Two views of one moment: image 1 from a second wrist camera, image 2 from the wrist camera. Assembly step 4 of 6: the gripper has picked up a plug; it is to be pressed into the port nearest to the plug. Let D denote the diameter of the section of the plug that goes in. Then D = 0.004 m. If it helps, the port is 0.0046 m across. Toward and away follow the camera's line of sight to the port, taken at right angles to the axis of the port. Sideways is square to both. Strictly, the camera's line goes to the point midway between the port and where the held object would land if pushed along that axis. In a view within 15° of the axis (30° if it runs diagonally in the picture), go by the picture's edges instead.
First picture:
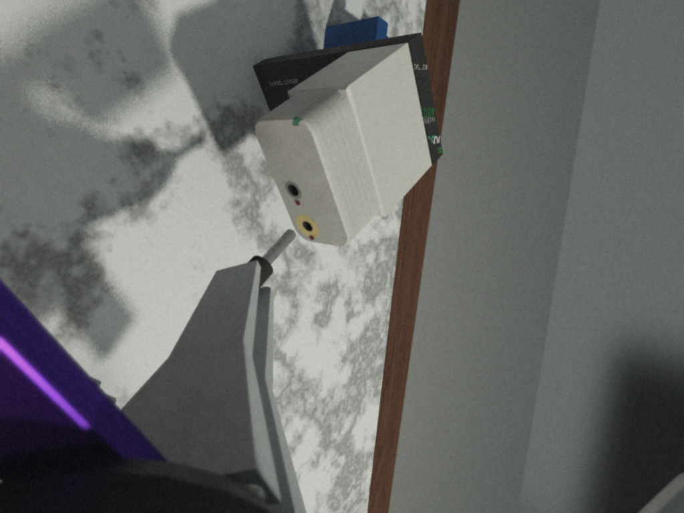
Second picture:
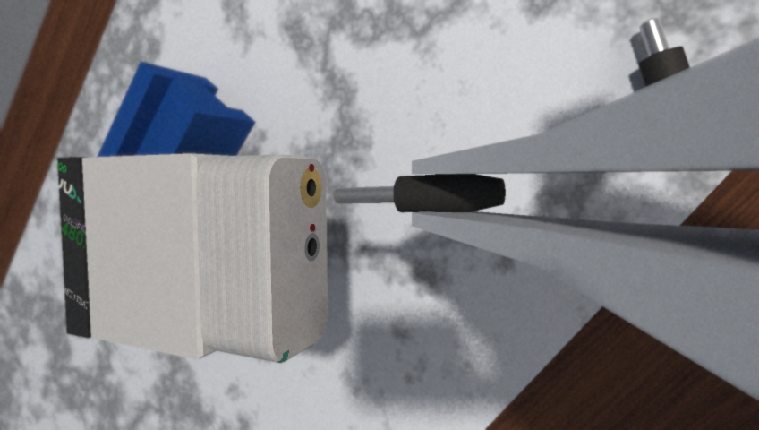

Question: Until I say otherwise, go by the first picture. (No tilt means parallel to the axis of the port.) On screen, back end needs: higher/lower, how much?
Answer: Higher, 4°
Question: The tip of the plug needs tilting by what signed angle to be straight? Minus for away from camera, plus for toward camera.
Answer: +2°
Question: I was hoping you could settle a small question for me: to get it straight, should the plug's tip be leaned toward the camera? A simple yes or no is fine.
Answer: Yes
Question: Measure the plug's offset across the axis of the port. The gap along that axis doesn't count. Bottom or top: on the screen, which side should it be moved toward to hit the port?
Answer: bottom
